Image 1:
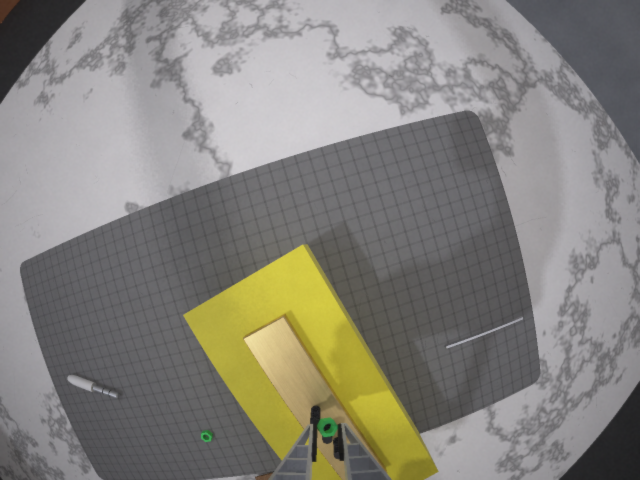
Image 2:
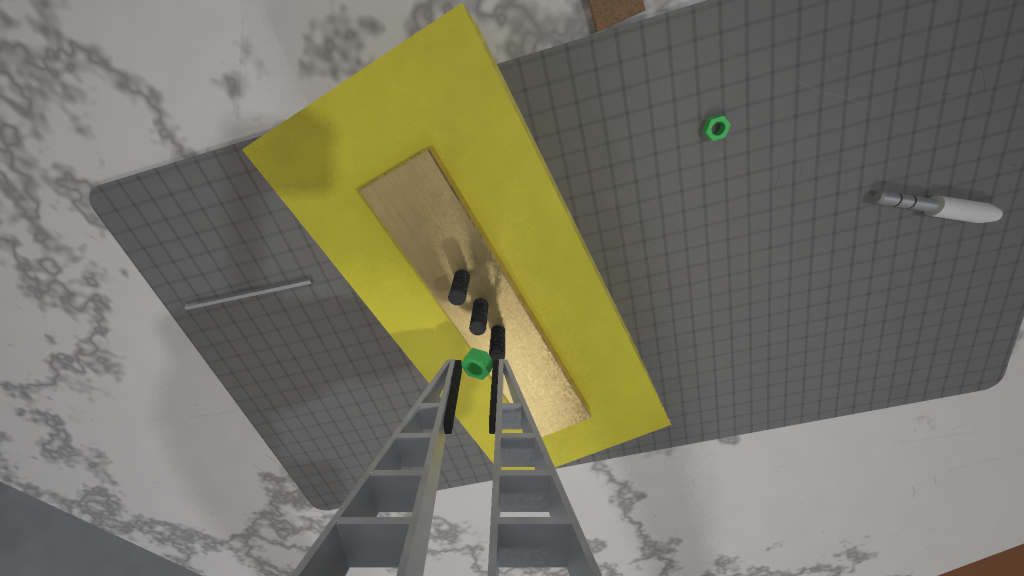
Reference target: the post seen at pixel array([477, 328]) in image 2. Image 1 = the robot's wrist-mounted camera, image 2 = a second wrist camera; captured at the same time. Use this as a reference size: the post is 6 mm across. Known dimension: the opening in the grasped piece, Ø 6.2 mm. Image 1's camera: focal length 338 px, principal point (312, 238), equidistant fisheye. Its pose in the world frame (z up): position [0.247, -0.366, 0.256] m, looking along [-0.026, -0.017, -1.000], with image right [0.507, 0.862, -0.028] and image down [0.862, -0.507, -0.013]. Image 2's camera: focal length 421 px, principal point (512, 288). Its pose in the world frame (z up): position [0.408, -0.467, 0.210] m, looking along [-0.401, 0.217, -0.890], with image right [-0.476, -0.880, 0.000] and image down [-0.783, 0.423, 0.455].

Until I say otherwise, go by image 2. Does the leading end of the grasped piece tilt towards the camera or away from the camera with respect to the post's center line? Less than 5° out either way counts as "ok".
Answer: towards

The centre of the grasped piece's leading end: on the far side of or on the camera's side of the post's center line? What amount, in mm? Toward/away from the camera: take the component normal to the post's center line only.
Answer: far side, 11 mm

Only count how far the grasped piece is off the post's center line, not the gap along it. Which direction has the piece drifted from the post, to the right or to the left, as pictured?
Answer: It has drifted to the right.

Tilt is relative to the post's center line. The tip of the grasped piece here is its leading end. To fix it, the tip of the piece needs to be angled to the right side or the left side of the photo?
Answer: It needs to be angled to the left side.
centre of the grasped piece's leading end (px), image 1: (325, 425)
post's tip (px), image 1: (327, 440)
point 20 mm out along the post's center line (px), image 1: (327, 460)
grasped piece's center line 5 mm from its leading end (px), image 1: (328, 428)
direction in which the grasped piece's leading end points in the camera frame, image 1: [-0.32, 0.21, 0.92]
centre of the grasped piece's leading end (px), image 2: (480, 358)
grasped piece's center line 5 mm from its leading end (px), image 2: (474, 368)
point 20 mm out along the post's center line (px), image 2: (472, 364)
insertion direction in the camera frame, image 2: [0.00, -0.46, 0.89]
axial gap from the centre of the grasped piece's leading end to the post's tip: 2 mm
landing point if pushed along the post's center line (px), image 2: (481, 355)
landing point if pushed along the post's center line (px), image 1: (325, 424)

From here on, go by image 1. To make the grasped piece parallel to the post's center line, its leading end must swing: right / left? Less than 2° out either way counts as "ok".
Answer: right

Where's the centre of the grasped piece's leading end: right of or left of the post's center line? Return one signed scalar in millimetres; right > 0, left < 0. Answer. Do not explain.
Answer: -1
